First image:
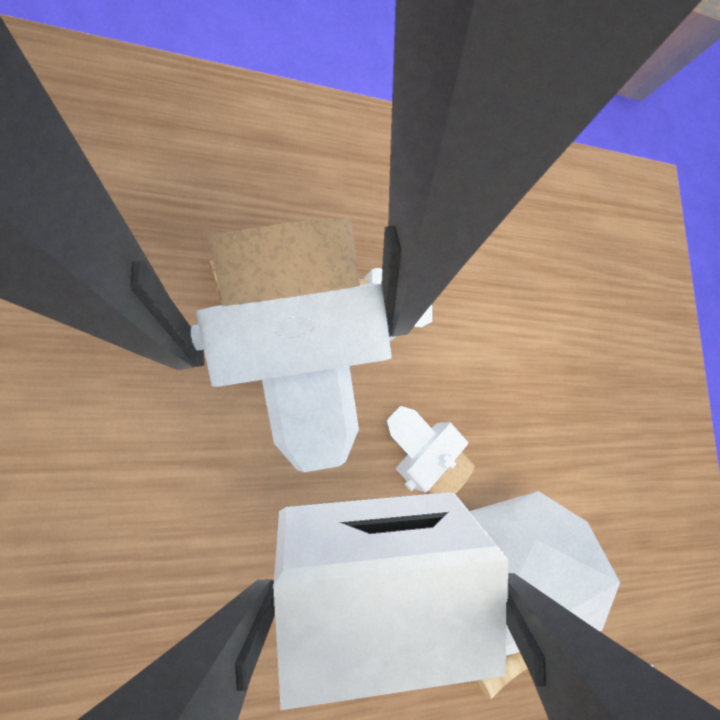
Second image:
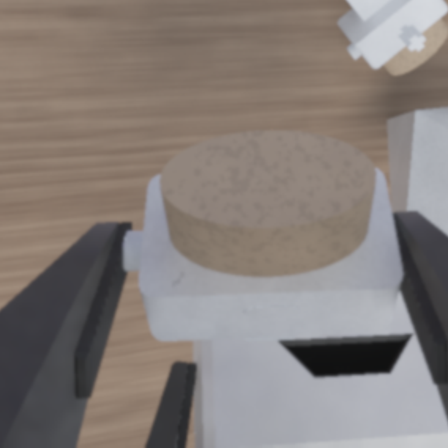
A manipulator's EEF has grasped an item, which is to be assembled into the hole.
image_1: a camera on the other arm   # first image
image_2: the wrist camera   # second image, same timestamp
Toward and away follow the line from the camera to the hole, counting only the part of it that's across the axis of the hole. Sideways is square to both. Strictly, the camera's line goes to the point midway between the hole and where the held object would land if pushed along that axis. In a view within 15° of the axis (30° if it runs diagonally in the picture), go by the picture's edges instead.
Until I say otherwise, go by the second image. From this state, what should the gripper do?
Swing the item's tail end 5.2° to the right and 5.1° further from the camera, pivoting on its tip. Turn it 3.2° anticlockwise, as seen from its tail end. Move the item 15 mm to the right and 11 mm further from the camera. Then slide it straight in.
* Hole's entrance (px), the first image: [398, 523]
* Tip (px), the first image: [321, 467]
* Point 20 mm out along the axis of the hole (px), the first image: [397, 444]
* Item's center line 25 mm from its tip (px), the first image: [303, 360]
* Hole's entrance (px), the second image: [349, 355]
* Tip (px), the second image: [270, 334]
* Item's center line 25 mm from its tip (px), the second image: [269, 271]
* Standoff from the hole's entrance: 17 mm
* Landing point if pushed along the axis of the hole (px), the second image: [260, 373]
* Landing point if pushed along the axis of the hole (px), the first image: [324, 535]
